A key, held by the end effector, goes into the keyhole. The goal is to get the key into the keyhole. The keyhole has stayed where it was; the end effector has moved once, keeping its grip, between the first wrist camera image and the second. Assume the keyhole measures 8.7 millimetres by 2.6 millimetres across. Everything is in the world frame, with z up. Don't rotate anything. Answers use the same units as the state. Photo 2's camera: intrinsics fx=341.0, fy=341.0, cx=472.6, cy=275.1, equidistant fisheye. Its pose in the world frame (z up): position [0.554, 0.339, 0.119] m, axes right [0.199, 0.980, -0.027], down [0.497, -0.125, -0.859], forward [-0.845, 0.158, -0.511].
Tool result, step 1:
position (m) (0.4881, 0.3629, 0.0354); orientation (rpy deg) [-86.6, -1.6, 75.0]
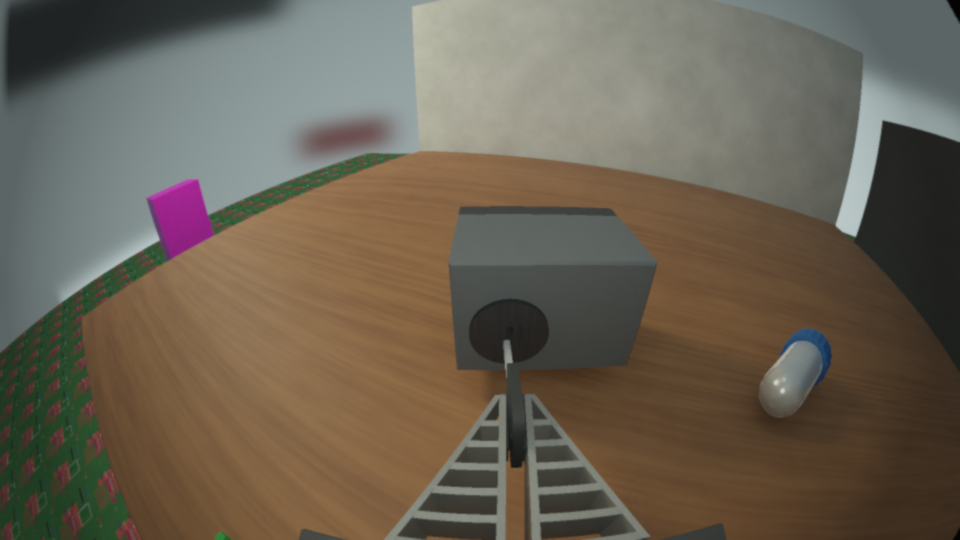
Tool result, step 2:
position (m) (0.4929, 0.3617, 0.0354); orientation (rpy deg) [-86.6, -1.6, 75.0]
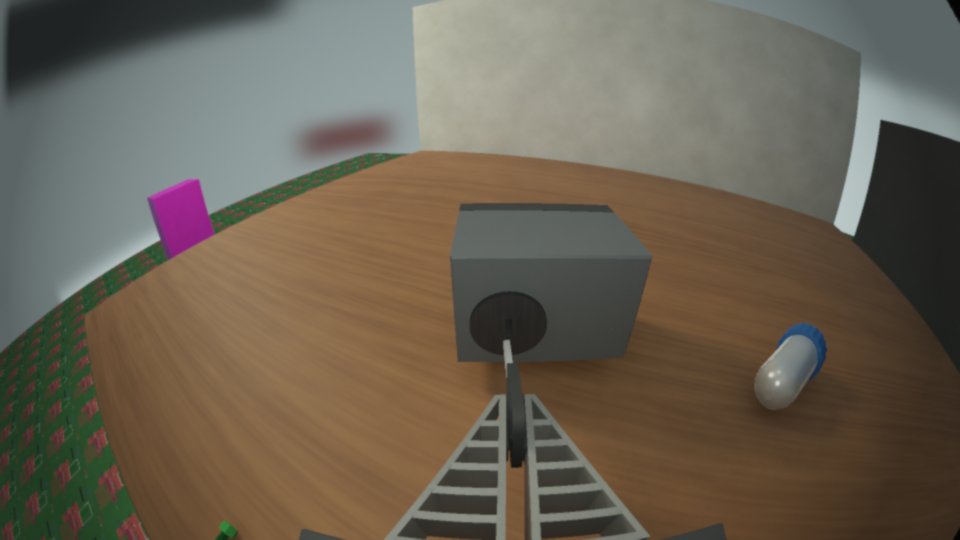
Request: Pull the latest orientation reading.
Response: [-86.6, -1.6, 75.0]
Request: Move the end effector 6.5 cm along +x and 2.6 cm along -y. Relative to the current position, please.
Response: (0.0650, -0.0260, 0.0000)
